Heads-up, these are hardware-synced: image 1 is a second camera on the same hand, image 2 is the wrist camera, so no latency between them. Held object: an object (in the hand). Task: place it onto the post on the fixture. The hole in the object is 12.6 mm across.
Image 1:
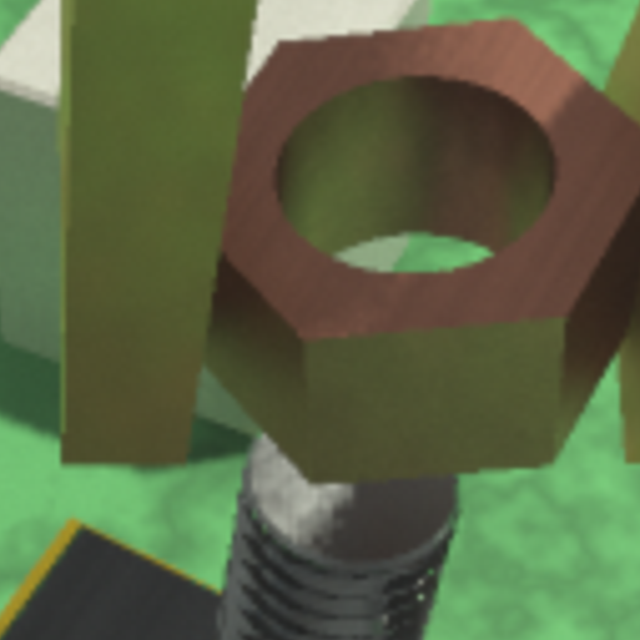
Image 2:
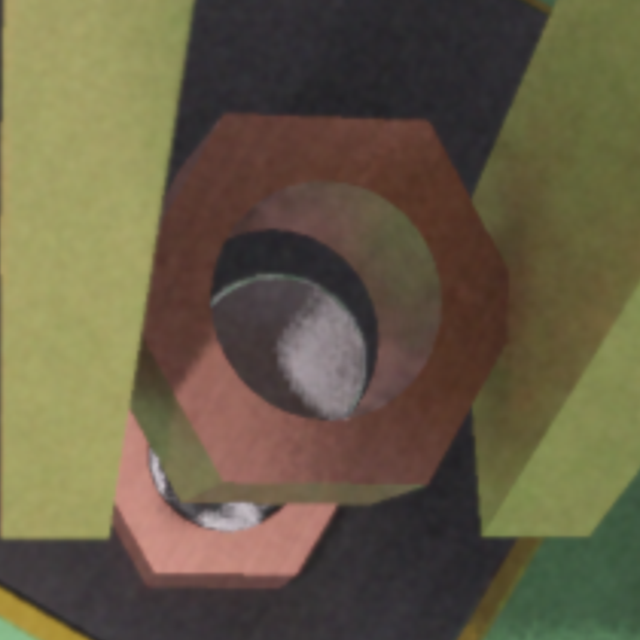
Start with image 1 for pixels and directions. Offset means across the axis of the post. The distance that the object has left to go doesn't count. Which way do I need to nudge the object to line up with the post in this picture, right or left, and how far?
Left, 1 mm
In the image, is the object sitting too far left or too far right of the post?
Right
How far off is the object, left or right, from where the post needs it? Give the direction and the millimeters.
1 mm right
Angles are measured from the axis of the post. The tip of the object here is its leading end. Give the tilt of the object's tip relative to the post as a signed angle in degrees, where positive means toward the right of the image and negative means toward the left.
+8.9°
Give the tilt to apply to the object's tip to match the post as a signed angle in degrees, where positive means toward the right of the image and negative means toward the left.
-8.9°
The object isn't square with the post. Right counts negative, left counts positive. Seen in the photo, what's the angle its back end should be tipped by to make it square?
-8.9°
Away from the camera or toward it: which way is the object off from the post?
away
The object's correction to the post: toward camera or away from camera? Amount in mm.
Toward camera, 1 mm.
